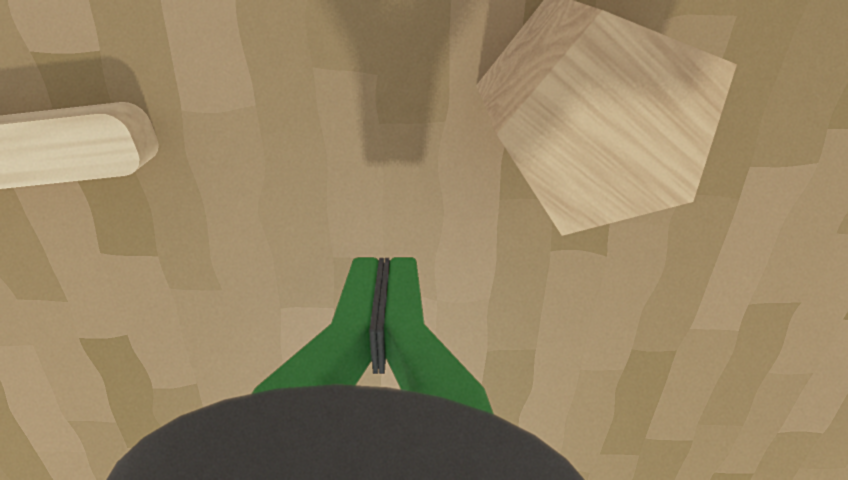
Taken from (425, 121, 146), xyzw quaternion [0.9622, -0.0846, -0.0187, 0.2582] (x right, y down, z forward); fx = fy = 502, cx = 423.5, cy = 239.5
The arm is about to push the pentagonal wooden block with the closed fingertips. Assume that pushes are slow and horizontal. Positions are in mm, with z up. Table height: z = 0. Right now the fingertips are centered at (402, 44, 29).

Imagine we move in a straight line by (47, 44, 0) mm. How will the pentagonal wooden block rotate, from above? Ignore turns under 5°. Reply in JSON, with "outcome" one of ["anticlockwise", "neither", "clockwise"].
{"outcome": "clockwise"}
